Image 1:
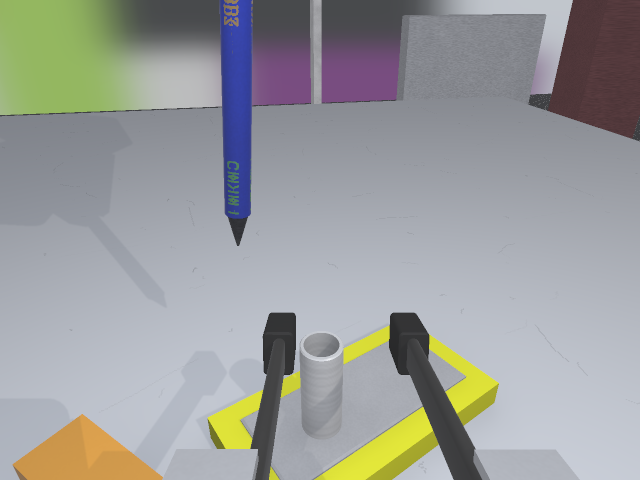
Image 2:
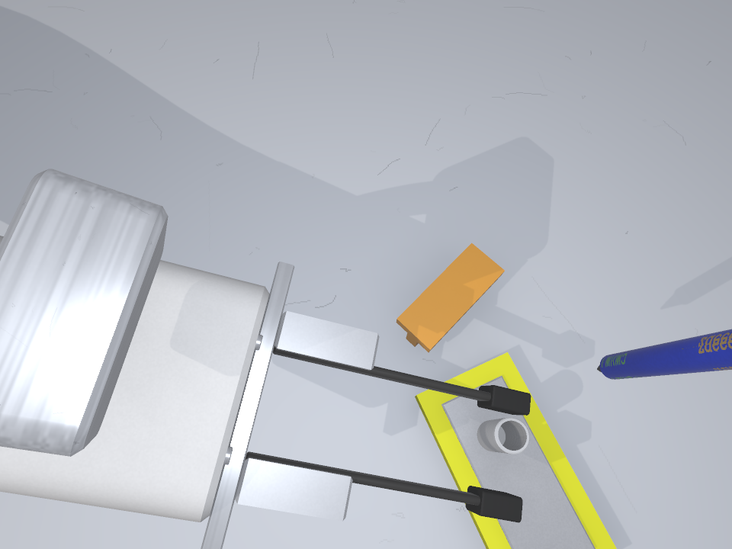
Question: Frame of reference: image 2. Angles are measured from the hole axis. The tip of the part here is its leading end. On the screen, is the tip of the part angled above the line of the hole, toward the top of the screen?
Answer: Yes
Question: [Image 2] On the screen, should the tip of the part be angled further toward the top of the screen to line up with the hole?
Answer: No
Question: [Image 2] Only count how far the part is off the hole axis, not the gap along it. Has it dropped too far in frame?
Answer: No
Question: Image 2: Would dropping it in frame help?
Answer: Yes
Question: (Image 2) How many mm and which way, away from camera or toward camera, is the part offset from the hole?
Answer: 30 mm away from the camera.
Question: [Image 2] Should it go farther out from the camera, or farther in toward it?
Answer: Farther in toward the camera, 30 mm.
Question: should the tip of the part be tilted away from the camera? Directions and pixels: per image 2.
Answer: no
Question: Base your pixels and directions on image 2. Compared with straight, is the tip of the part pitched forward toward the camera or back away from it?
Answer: The tip is pitched back away from the camera.
